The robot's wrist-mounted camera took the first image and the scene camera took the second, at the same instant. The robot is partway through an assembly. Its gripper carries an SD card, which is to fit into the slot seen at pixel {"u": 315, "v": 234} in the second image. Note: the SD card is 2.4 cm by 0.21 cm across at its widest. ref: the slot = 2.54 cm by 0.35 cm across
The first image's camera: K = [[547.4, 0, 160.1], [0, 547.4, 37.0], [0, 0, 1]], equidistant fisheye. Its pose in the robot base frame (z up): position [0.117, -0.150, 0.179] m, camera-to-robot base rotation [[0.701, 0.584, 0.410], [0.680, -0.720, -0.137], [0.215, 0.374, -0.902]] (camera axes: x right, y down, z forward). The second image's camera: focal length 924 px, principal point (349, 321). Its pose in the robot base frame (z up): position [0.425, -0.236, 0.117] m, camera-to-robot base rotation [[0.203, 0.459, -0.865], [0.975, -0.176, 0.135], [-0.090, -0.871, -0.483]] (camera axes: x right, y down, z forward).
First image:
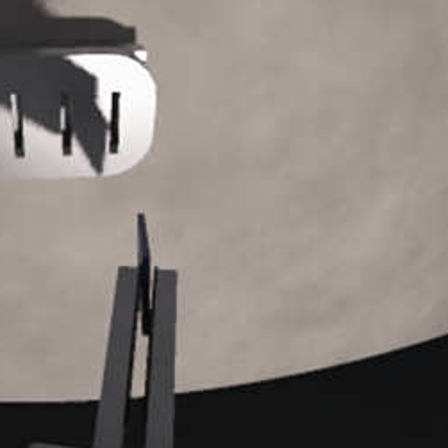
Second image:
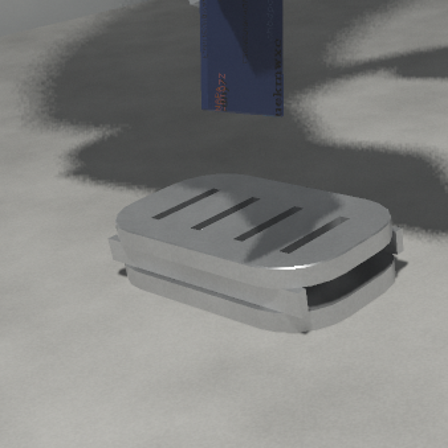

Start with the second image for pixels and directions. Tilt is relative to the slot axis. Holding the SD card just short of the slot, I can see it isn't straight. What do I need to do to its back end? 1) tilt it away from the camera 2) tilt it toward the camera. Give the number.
2

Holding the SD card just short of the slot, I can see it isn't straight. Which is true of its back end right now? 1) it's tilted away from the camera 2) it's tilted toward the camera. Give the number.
1

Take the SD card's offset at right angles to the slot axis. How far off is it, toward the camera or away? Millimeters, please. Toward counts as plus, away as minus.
+17.7 mm

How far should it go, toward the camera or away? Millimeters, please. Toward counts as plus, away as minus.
-17.7 mm

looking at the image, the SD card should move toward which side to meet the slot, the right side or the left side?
the right side
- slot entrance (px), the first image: (114, 123)
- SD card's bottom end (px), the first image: (140, 248)
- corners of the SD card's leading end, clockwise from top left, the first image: (137, 212), (144, 212), (143, 282), (137, 282)
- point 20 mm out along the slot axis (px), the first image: (124, 156)
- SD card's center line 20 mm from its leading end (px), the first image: (143, 277)
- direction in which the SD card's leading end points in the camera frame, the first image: [-0.08, -0.04, 1.00]
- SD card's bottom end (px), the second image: (244, 113)
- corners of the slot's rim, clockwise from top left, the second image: (278, 251), (339, 216), (350, 218), (289, 253)
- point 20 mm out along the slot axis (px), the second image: (307, 162)
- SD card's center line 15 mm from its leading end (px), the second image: (243, 45)
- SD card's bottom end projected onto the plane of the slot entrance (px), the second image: (267, 268)
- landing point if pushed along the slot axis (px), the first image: (120, 174)
